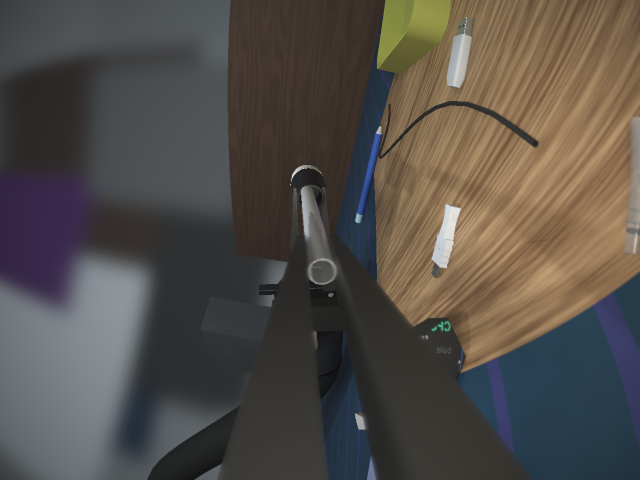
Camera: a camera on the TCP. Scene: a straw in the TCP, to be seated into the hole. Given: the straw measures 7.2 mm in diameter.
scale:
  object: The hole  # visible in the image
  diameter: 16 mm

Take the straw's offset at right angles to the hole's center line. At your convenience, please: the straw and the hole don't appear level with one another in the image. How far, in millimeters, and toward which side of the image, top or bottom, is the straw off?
Toward the top, 9.0 mm
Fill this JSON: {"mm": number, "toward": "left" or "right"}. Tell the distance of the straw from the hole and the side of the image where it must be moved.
{"mm": 3.3, "toward": "right"}
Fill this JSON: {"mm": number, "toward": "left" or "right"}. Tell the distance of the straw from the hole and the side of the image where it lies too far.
{"mm": 3.3, "toward": "left"}
